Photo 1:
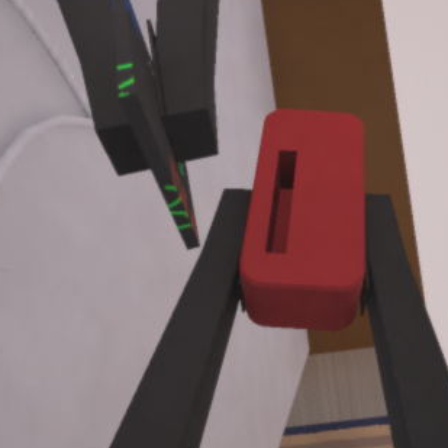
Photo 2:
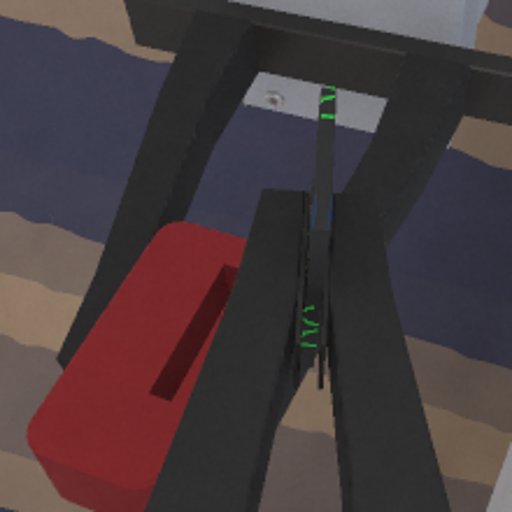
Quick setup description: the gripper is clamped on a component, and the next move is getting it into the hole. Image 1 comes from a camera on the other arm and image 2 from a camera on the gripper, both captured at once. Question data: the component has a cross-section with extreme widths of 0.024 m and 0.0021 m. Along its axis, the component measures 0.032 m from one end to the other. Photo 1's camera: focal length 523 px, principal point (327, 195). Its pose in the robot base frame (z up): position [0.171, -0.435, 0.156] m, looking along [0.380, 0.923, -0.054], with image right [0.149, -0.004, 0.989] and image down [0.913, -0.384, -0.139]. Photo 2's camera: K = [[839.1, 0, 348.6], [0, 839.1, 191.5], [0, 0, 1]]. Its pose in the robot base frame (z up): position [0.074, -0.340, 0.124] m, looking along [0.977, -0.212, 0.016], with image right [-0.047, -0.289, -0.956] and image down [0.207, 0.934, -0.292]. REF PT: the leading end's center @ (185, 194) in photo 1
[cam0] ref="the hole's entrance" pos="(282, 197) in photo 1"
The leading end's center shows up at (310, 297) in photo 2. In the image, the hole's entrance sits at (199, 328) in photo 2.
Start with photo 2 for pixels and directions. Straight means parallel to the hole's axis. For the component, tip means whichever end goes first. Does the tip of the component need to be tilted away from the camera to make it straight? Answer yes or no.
no
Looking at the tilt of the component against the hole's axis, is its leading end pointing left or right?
left
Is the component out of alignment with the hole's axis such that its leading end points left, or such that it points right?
left
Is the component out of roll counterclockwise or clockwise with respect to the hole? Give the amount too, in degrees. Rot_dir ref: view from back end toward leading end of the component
19 degrees counterclockwise
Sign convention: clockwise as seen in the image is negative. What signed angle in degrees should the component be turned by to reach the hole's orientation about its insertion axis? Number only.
-19
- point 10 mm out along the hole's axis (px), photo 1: (281, 163)
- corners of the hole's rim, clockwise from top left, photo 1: (279, 149), (297, 151), (286, 254), (264, 252)
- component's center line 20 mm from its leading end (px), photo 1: (150, 108)
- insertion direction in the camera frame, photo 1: [-0.05, 0.63, 0.77]
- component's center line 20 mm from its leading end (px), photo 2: (319, 213)
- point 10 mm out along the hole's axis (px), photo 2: (190, 291)
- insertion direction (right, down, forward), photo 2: [0.00, 0.67, 0.74]
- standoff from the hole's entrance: 7.6 mm
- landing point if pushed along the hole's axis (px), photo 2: (311, 324)
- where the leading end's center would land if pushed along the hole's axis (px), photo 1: (191, 220)
